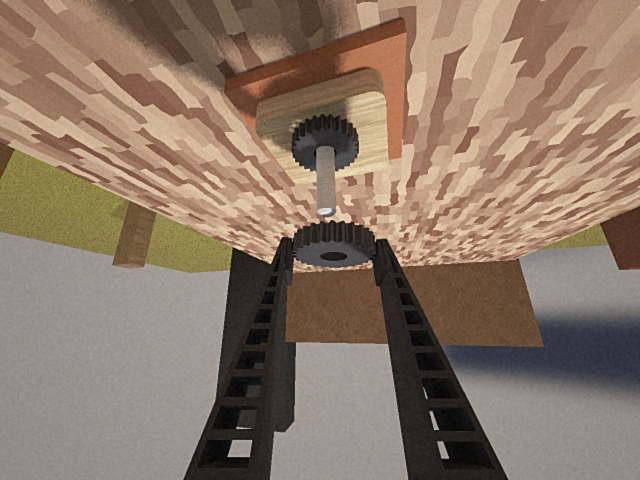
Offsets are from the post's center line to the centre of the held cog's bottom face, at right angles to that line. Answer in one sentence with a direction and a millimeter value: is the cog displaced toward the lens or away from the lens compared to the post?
It is displaced 6 mm toward the lens.
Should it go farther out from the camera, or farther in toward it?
Farther out from the camera, 6 mm.
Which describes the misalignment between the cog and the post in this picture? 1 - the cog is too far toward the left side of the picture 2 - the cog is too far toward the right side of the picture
2
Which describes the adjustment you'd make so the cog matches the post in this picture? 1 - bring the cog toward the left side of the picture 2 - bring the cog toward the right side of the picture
1
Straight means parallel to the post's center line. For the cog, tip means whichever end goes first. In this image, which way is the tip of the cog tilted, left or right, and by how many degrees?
Right, 1.7 degrees
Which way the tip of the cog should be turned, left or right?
It should be turned to the left.
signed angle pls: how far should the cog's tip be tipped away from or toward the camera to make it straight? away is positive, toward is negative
-4.9°
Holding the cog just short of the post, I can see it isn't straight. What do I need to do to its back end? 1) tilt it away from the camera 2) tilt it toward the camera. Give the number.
1
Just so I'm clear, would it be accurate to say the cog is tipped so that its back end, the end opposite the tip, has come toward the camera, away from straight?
Yes
